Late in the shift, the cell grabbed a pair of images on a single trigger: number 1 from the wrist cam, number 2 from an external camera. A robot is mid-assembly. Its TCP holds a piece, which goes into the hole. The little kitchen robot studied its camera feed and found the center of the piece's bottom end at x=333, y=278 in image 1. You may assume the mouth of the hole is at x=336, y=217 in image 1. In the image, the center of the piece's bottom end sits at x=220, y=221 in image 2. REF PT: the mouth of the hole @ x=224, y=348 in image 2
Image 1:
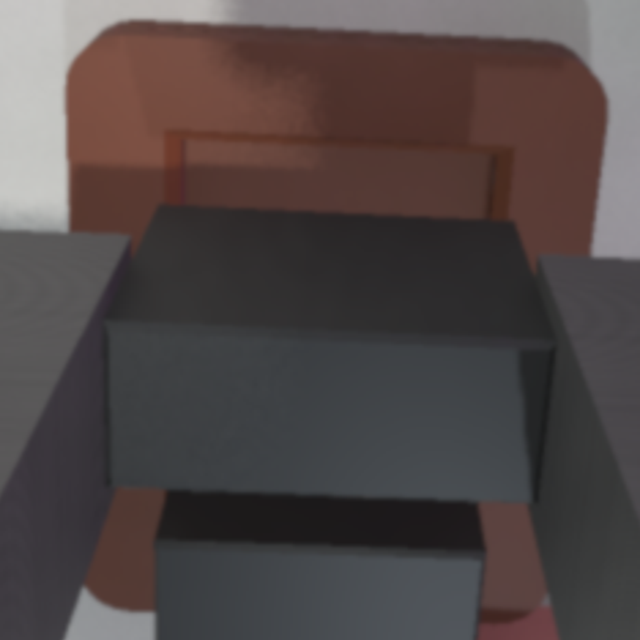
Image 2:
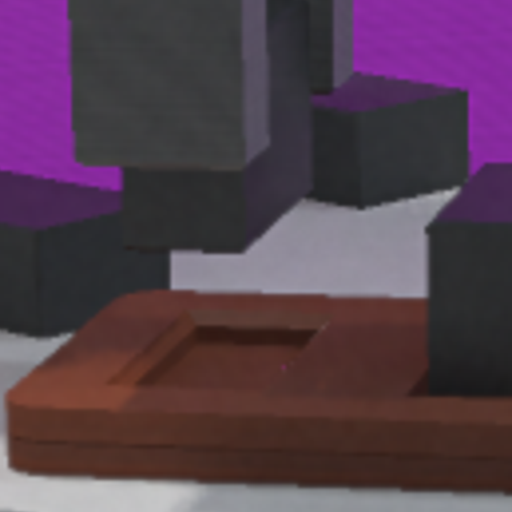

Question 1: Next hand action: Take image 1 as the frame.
It's lined up and straight, so push it straight in.
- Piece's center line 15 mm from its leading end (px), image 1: x=330, y=341
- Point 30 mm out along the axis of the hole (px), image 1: x=332, y=324
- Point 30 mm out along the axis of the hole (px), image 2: x=218, y=144
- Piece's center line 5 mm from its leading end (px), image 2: x=219, y=187
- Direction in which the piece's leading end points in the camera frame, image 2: [0.01, 0.97, 0.26]
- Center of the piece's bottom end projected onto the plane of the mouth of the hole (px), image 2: x=224, y=348
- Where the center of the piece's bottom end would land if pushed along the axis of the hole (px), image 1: x=336, y=218
